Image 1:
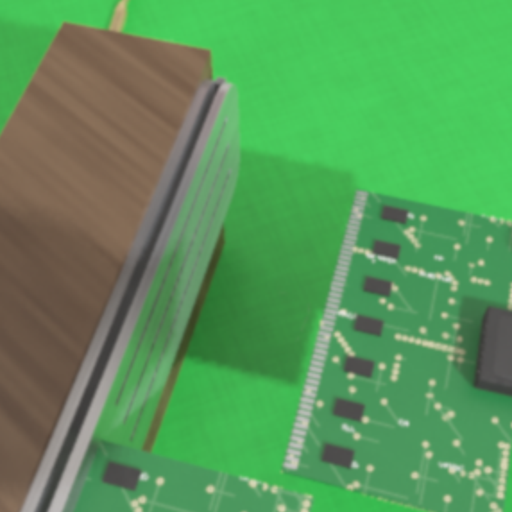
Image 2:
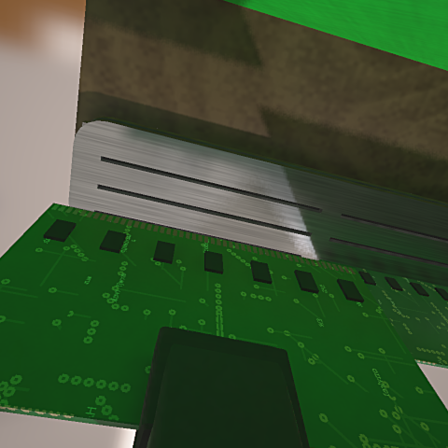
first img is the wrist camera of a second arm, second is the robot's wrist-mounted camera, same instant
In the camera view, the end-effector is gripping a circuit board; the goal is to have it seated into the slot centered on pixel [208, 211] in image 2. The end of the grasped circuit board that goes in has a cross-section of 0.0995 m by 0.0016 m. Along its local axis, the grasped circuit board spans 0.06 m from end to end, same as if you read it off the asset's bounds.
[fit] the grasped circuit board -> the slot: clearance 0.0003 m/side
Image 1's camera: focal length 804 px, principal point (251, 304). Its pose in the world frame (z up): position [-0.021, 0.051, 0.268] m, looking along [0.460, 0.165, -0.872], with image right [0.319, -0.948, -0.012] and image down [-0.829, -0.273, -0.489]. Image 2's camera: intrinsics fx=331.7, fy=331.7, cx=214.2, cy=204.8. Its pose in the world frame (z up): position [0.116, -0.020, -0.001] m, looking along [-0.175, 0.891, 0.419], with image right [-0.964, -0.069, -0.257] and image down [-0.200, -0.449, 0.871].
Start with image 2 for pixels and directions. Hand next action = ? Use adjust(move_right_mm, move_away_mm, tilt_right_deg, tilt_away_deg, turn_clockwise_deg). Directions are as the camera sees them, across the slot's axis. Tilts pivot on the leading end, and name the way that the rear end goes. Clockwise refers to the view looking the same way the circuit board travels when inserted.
adjust(-1.3, 12.0, 0, 0, 0)
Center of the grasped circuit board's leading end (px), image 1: (322, 317)
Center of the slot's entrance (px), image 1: (181, 270)
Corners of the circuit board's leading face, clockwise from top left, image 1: (354, 194), (354, 197), (283, 463), (283, 461)
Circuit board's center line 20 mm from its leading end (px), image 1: (387, 332)
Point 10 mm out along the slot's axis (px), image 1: (213, 277)
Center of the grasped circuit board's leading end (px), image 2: (212, 239)
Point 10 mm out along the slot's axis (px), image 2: (208, 222)
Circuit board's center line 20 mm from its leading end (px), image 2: (213, 279)
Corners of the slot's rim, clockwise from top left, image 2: (102, 185), (307, 232), (306, 235), (101, 189)
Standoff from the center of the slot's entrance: 43.1 mm
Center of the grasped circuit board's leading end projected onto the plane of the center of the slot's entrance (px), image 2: (211, 187)
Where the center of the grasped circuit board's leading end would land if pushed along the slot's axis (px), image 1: (186, 285)
